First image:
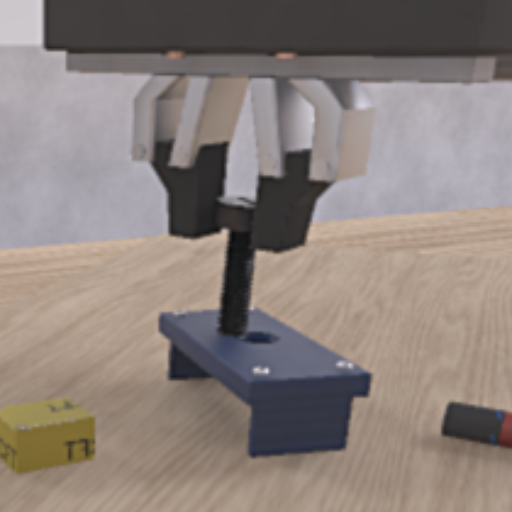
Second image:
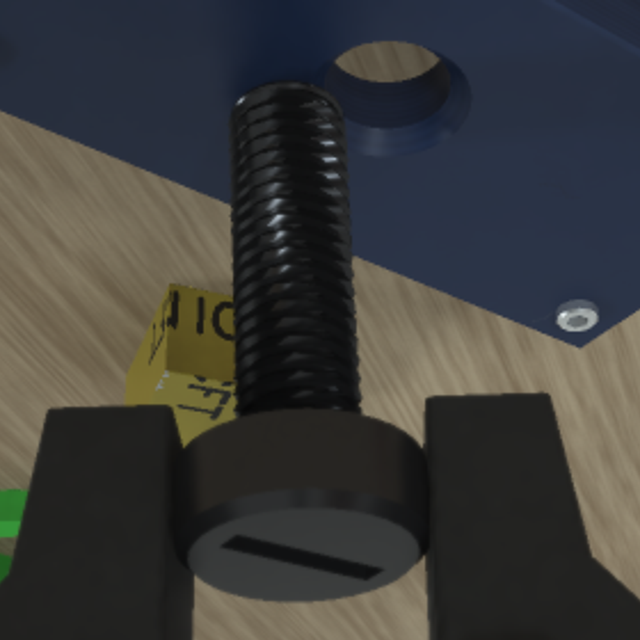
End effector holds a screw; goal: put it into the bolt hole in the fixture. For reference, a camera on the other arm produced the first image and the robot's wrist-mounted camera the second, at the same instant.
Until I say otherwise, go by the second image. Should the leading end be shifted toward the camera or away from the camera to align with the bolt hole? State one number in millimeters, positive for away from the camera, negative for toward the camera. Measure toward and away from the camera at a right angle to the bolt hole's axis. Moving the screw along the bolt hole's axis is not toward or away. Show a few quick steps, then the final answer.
The second image: leading end at (287, 117), bolt hole at (387, 101)
The first image: leading end at (231, 332), bolt hole at (257, 337)
Let g be the gap along the axis, d the offset away from the second image's camera, and s the offset to the right in the second image
s ≈ -8.5 mm
In the second image it looks 1.0 mm out along the axis: 0.75 g + 0.66 d + 0.03 s = 1.0
In the first image it looks 1.1 mm out along the axis: 0.96 g - 0.23 d - 0.13 s = 1.1
Solving: g = 0.4 mm, d = 1.5 mm
Answer: -1.5

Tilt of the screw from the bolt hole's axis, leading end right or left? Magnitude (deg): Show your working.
Leading end at (287, 117)
30 mm back along its center line: (299, 429)
If it were straight, that would be at (281, 427)
The difference has a component of 17.3 px right
At about 13.14 px/mm, that's 17.3 / 13.14 = 1.3 mm
Its tail end leans asin(1.3 / 30) = 2° that way, so its leading end points left
Answer: Left, 2 deg

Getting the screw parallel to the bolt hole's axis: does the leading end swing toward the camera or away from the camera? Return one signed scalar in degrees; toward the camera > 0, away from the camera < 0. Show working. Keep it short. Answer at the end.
If it were straight, the screw would be seen about 49° from end-on
It's seen about 50° from end-on
Its tail end leans 50 - 49 = 1° away from the camera, so its leading end points toward the camera
Answer: -1

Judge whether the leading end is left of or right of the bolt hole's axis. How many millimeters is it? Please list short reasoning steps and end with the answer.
Leading end at (287, 117), bolt hole at (387, 101)
Gap along the axis ≈ 0.3 mm
Pushed straight in, it lands at (287, 114)
Its miss has a component of 100.9 px left
Scale that way ≈ 11.9 px/mm
Offset = 100.9 / 11.9 = 8.5 mm
Answer: Left, 8.5 mm
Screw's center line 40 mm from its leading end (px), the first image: (246, 203)
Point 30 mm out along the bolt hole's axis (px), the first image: (266, 240)
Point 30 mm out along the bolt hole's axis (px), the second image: (393, 413)
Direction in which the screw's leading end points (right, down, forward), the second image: [-0.05, -0.91, 0.41]
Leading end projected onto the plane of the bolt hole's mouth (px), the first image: (231, 333)

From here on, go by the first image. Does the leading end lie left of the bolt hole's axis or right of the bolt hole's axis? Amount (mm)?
Left, 8.1 mm
